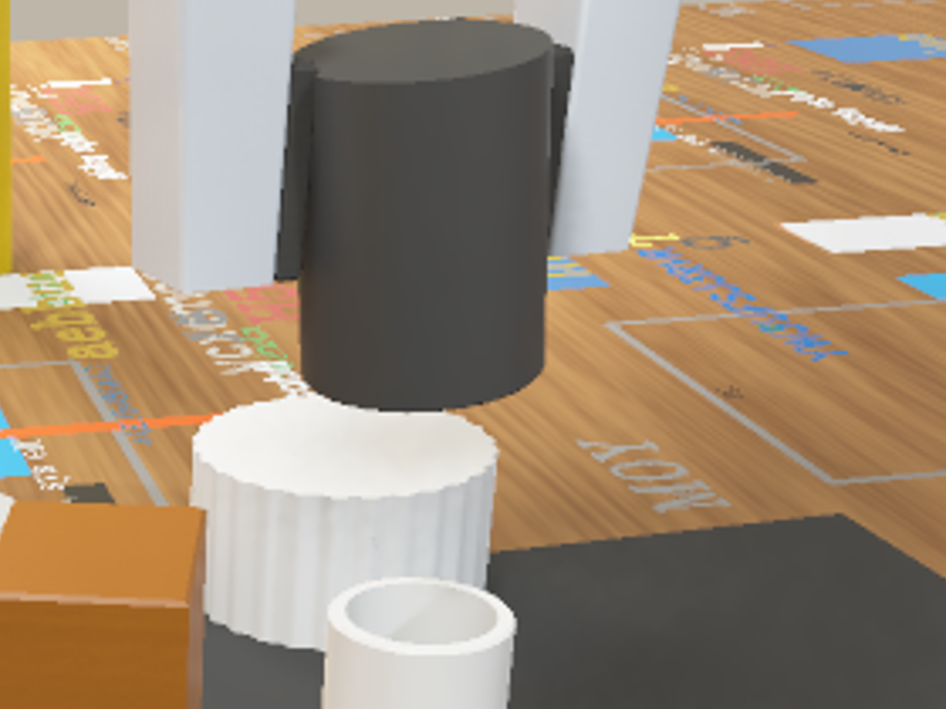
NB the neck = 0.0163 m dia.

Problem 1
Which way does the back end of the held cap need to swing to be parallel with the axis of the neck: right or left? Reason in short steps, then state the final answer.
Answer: Lower end at (421, 368)
20 mm back along its center line: (420, 130)
If it were straight, that would be at (440, 126)
The difference has a component of 19.4 px left
At about 12.91 px/mm, that's 19.4 / 12.91 = 1.5 mm
Its back end leans asin(1.5 / 20) = 4° that way, so its lower end points right
Answer: right
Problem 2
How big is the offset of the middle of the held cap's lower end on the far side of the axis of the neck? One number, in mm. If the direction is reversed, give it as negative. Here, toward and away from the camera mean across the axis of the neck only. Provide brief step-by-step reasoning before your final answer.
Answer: Lower end at (421, 368), neck at (421, 612)
Gap along the axis ≈ 22.7 mm
Pushed straight on, it lands at (402, 616)
Its miss has a component of 4.4 px to the near side
Scale that way ≈ 4.63 px/mm
Offset = 4.4 / 4.63 = 1.0 mm
Answer: -1.0
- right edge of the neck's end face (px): (515, 618)
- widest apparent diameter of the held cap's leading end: 243 px
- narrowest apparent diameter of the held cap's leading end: 86 px
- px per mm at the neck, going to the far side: 4.6
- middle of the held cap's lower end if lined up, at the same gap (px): (441, 366)
